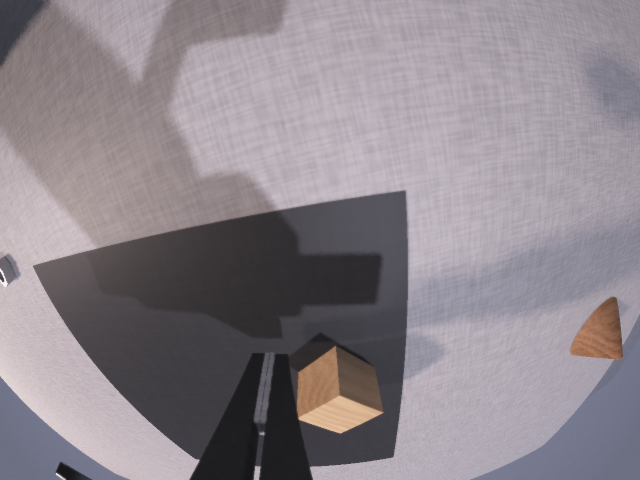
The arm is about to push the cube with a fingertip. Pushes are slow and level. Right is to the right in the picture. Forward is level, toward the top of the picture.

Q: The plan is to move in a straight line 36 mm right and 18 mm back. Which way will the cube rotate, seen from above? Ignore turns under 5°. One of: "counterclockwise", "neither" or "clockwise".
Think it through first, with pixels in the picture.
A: The push goes from (271, 360) to (352, 382).
In the picture, it goes mostly right.
The center of mass is at (338, 392).
The push's line passes above the center of mass.
Pushing right, above the center of mass, turns it clockwise.
Answer: clockwise
